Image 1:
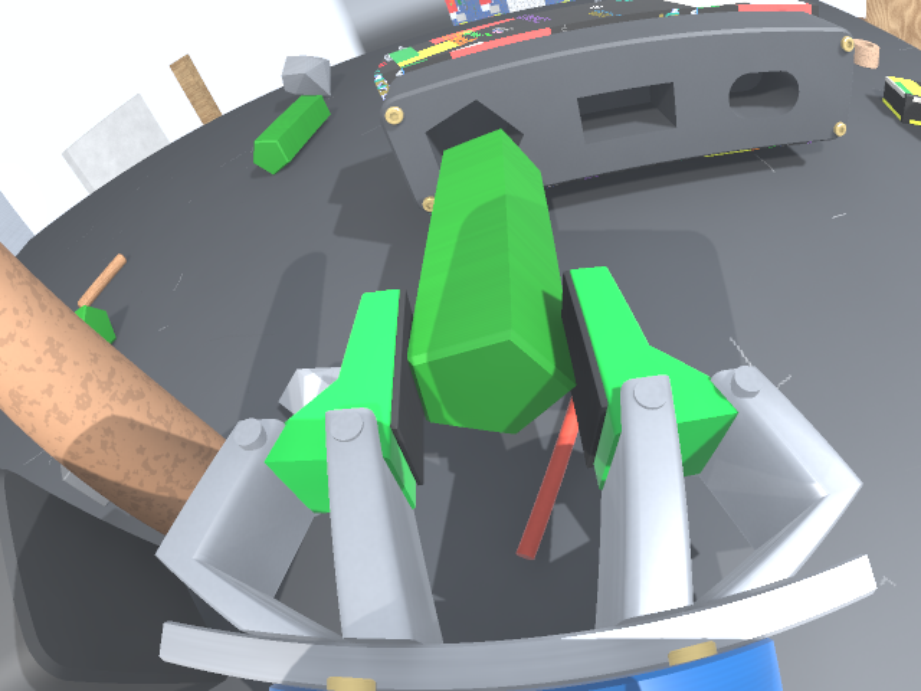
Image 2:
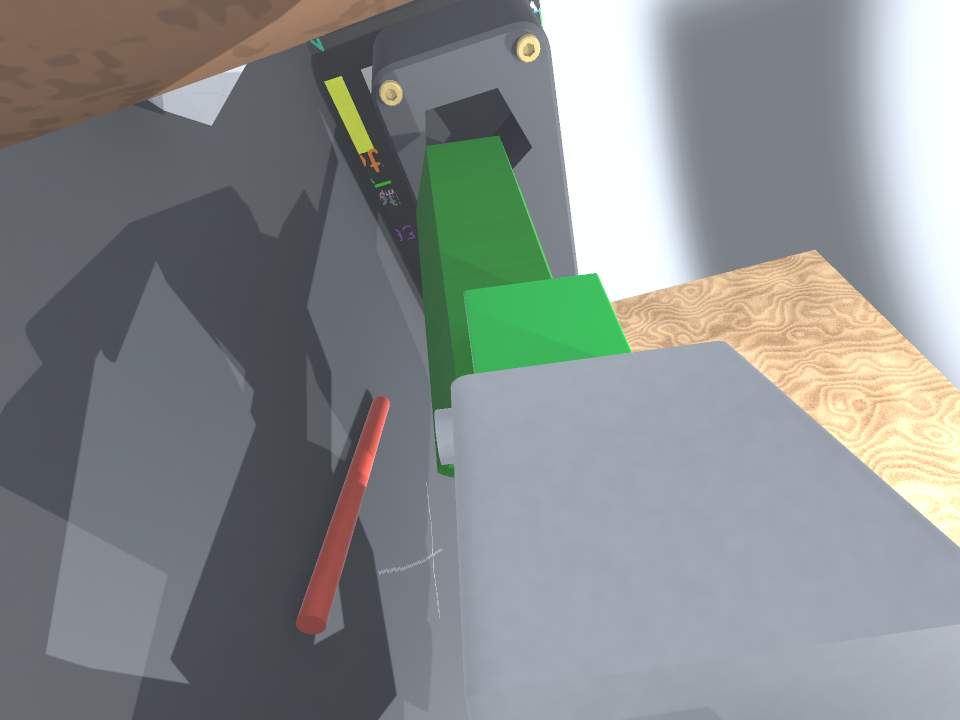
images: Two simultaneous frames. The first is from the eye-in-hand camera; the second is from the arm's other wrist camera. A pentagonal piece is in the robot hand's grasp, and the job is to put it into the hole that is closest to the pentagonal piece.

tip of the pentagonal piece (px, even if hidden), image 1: (489, 172)
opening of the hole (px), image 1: (474, 146)
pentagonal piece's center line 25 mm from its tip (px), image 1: (489, 216)
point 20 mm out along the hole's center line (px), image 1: (477, 175)
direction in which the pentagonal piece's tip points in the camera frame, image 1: [0.05, -0.74, 0.67]
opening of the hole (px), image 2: (474, 147)
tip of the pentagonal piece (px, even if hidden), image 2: (467, 185)
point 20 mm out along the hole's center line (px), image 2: (483, 188)
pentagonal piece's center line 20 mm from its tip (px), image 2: (476, 227)
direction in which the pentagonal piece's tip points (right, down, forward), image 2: [-0.13, -0.73, 0.67]
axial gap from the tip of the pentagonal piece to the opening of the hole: 12.3 mm
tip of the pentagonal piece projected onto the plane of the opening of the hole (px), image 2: (462, 160)
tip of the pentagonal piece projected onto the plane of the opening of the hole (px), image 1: (486, 155)
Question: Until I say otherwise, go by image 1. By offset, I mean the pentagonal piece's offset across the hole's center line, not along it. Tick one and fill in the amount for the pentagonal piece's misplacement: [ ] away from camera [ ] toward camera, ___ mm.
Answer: Away from camera, 3.6 mm
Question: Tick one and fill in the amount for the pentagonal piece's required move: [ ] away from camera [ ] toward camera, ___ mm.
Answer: Toward camera, 3.6 mm
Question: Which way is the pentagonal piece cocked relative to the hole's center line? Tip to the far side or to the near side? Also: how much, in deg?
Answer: 1° to the far side
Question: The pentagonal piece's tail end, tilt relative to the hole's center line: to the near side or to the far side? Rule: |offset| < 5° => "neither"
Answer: neither
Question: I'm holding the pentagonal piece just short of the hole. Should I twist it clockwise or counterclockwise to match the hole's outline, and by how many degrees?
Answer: Counterclockwise, 10 degrees.
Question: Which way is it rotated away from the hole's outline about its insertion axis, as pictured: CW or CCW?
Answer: CW
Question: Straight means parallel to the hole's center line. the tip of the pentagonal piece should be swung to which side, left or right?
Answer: left
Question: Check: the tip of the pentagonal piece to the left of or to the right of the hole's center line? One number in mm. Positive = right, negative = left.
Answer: 3.5
